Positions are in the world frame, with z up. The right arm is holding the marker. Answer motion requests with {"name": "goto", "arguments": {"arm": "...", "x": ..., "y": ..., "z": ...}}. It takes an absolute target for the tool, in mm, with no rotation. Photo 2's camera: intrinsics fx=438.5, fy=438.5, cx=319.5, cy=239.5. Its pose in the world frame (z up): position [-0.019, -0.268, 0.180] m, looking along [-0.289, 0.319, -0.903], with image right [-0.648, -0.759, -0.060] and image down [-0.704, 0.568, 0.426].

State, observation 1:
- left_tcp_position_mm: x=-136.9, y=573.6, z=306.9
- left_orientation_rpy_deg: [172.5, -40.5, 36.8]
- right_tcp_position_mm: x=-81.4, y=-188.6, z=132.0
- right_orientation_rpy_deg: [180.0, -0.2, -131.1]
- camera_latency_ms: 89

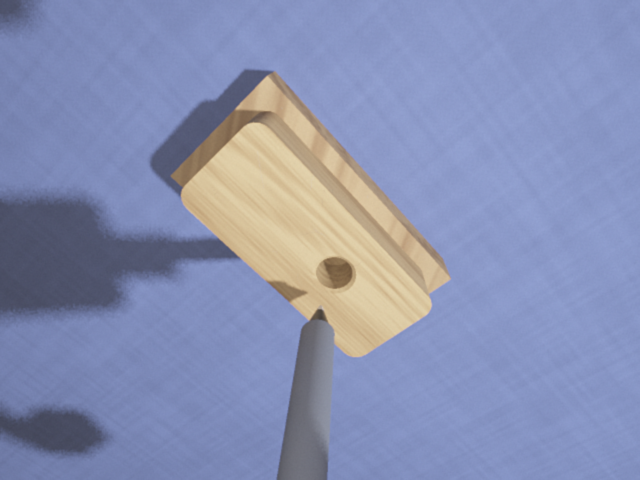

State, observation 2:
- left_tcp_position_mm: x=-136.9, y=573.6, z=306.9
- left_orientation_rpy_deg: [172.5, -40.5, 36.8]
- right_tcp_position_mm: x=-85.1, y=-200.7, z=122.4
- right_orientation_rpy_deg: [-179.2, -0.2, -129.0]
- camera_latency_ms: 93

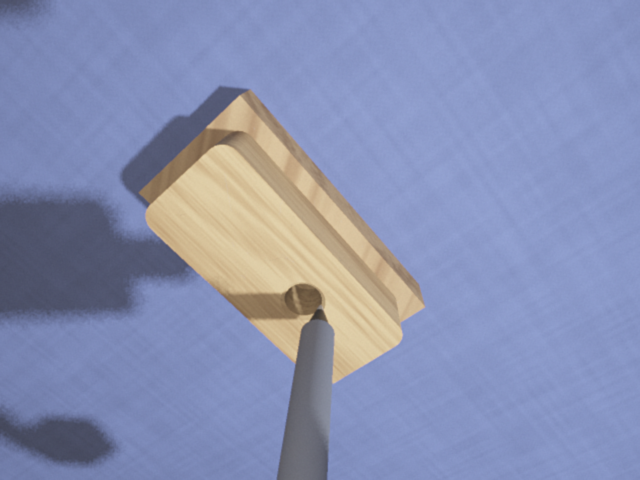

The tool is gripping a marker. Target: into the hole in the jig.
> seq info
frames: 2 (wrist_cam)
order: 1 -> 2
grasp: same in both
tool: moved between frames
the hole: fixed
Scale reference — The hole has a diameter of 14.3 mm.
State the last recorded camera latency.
93 ms
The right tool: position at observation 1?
x=-81.4, y=-188.6, z=132.0
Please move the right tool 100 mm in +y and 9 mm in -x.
{"name": "goto", "arguments": {"arm": "right", "x": -94.1, "y": -100.7, "z": 122.4}}
